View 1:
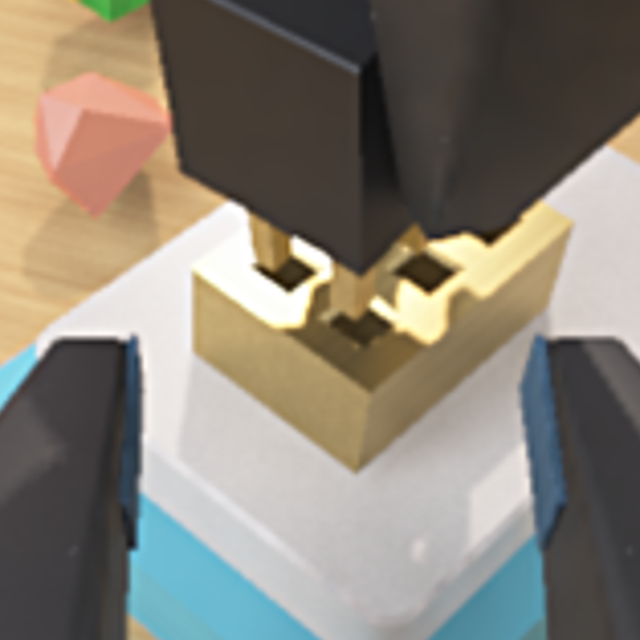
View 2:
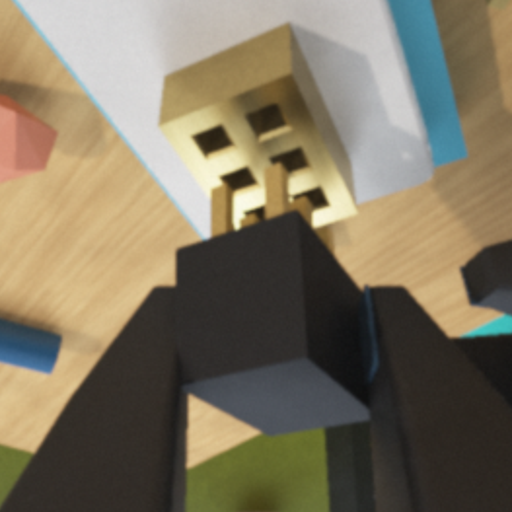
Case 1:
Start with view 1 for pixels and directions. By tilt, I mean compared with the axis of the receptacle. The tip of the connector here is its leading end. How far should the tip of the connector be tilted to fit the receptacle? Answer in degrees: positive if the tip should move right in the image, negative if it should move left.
-6°
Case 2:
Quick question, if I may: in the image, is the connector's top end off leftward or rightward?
It is off 6° leftward.
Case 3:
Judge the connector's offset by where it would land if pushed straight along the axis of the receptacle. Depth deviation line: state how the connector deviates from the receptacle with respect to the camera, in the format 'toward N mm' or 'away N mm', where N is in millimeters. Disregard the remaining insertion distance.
toward 3.7 mm
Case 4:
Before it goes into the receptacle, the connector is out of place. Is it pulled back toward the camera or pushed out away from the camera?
Pulled back
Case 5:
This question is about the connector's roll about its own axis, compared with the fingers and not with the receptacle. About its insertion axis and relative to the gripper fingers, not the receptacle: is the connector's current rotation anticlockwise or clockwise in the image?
anticlockwise
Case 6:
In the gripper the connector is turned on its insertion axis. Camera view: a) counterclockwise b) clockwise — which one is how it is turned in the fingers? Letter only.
a
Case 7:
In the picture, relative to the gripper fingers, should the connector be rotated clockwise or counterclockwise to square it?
It should be rotated clockwise.
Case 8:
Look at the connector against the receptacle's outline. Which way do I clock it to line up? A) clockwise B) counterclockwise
A
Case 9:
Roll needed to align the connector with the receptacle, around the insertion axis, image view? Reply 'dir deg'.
cw 3
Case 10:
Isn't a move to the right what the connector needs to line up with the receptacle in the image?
Yes
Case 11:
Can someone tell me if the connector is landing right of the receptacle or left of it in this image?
It's landing left of it.
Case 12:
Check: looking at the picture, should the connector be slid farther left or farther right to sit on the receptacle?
Farther right
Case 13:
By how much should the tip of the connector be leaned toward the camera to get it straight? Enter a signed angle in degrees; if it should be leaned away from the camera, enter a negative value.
6°
